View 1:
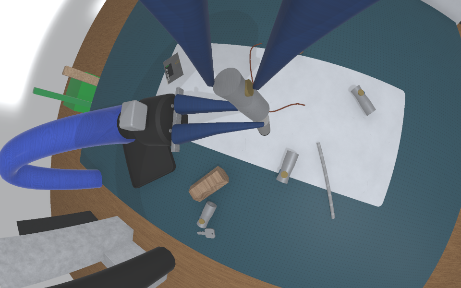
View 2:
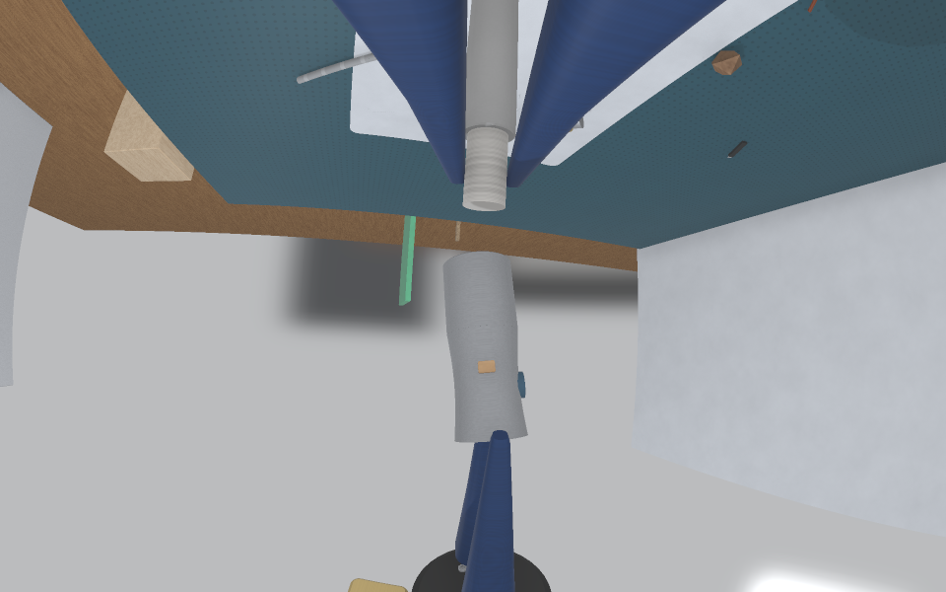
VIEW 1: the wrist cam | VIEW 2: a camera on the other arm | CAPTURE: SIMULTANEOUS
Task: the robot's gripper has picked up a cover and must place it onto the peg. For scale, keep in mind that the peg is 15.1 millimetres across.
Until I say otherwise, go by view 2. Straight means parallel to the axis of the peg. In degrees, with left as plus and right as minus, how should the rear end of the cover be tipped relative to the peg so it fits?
+8°

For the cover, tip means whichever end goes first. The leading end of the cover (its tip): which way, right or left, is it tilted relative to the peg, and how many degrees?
Left, 8°

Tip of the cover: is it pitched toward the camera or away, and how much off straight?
Away, 18°

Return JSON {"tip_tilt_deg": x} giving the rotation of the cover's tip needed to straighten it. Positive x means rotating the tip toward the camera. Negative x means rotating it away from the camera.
{"tip_tilt_deg": 18}

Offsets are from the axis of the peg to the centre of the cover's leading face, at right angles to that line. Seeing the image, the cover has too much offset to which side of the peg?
The left
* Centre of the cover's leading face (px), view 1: [258, 110]
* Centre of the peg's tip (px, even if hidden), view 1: [259, 113]
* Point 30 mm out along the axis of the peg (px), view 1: [256, 106]
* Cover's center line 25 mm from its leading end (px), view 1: [247, 99]
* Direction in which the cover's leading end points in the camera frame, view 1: [0.50, 0.18, 0.85]
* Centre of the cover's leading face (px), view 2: [476, 264]
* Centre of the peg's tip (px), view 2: [484, 206]
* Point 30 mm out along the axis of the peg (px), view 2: [479, 291]
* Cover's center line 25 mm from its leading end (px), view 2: [482, 335]
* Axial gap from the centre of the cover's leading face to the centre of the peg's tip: 20.8 mm
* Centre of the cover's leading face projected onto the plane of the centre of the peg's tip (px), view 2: [479, 206]
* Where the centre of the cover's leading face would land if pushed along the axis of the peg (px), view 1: [259, 114]
